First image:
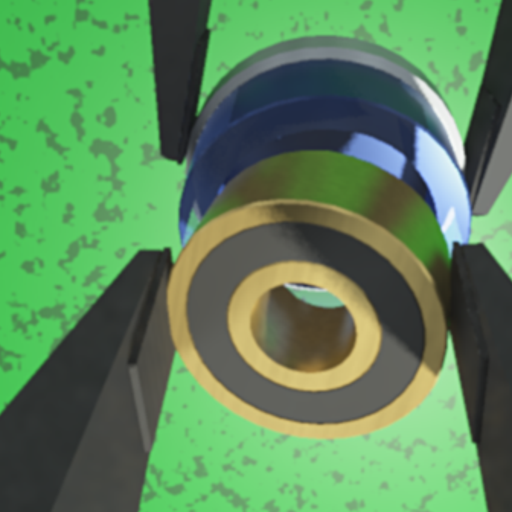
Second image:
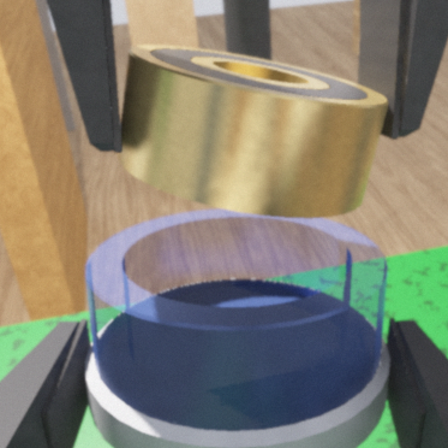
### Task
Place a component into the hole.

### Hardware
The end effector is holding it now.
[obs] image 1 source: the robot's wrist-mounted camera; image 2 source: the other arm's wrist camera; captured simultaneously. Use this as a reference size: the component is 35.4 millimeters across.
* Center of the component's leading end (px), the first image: (323, 266)
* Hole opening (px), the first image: (325, 230)
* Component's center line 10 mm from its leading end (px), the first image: (309, 309)
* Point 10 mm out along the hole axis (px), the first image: (325, 268)
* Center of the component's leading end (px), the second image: (242, 170)
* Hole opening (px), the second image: (238, 254)
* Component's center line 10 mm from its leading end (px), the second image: (255, 101)
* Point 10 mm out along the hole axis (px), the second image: (237, 193)
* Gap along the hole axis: 14 mm
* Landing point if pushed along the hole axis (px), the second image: (243, 262)
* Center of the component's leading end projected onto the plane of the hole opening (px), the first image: (324, 211)

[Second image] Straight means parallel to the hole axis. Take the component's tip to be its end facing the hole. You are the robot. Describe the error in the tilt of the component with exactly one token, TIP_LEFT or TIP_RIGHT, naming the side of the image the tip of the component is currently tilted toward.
TIP_LEFT

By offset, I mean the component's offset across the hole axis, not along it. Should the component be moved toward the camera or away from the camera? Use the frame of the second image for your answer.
away from the camera

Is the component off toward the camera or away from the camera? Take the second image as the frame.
toward the camera

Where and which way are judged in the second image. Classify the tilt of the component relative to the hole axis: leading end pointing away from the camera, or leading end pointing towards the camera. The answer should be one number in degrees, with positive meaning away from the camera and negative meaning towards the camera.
+1
